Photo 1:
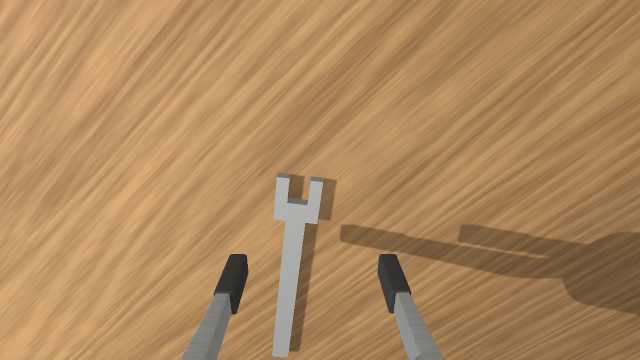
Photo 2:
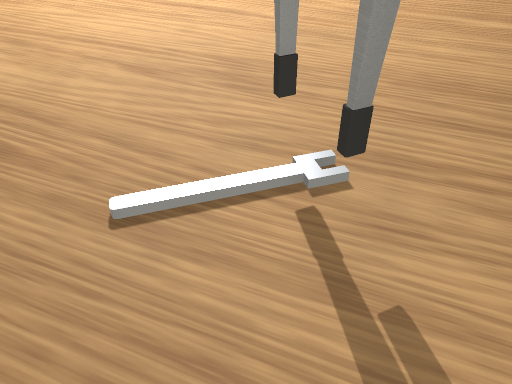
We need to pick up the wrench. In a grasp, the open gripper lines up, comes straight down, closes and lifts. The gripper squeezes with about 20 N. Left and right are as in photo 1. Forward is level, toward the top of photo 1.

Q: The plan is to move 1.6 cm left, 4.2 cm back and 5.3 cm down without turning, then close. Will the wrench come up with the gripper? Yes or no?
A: Yes

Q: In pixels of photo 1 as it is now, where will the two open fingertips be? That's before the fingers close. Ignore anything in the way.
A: [245, 265] and [340, 264]
